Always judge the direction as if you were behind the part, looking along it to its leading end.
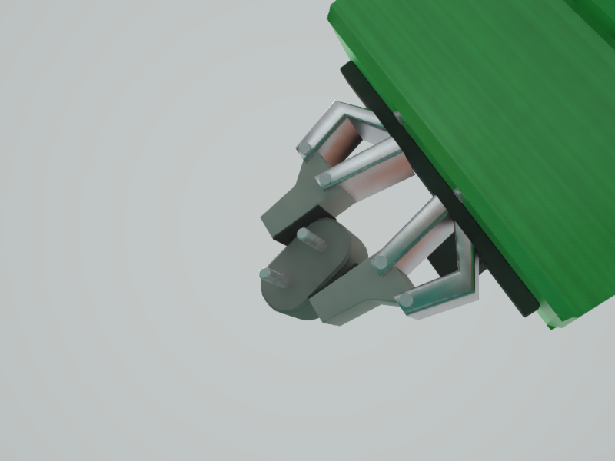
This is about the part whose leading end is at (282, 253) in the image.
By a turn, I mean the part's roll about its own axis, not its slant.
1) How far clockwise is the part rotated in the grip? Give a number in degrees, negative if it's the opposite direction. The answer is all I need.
+11

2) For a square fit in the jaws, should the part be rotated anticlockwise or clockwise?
Anticlockwise
